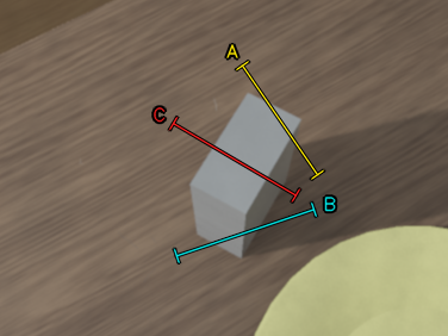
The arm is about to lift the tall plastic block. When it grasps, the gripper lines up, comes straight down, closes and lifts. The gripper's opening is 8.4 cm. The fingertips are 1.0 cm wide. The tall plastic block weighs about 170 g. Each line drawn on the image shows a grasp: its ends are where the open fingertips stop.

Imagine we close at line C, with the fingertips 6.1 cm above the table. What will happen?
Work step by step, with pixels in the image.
Open fingertips: (173, 123) and (295, 195)
Way in: clear.
The fingers overlap it by 2.9 cm from their tips.
Width at the pads: 3.6 cm
Once gripped, the pads press on it head-on.
Weight: about 170 g
Center of mass: (244, 182), 0.4 cm horizontally from the middle of where it's gripped
The pads can hold that.
Answer: It's held firmly, and lifts cleanly.
